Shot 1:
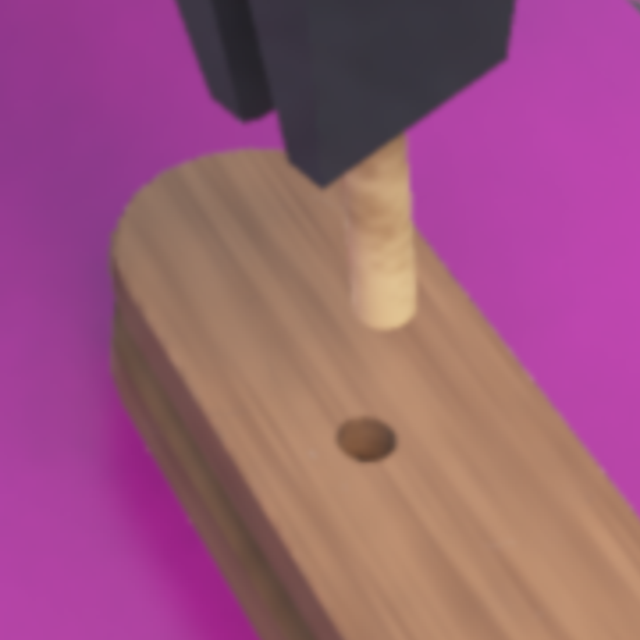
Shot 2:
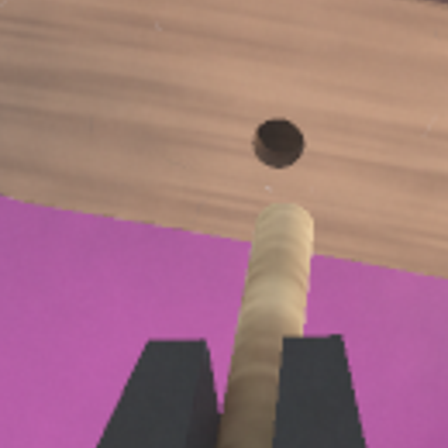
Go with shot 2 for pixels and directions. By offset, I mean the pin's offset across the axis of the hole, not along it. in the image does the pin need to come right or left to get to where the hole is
left

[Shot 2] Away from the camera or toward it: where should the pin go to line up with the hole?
Toward it

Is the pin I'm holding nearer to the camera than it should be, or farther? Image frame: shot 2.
It's farther than it should be.

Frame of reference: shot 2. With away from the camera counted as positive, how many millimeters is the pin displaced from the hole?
1 mm

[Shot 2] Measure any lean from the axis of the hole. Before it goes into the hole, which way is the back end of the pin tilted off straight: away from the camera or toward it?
The back end is tilted 10° away from the camera.

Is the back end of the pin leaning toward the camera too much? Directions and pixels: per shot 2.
No

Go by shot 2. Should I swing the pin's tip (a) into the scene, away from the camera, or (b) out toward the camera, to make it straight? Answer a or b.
a
